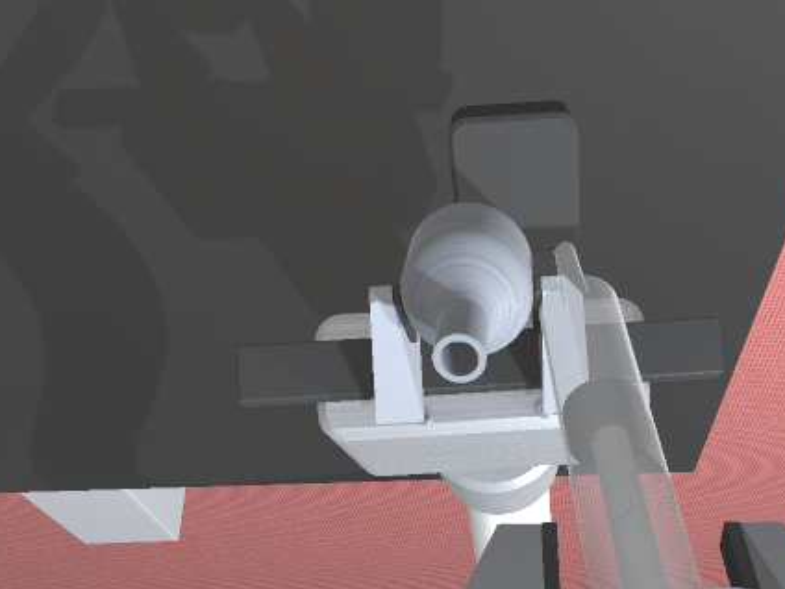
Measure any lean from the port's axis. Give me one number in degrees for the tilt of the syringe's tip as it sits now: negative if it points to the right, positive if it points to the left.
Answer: +6°
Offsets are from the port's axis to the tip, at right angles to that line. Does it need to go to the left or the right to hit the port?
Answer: left
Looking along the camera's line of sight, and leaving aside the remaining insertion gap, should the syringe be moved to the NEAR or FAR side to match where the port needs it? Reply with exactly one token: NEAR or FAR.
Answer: FAR
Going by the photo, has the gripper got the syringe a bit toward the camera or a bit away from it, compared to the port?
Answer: A bit toward the camera, 25.0 mm.
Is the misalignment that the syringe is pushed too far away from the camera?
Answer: No
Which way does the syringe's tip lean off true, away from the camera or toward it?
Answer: Toward
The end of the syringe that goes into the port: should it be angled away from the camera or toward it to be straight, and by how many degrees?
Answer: Away from the camera, 9°
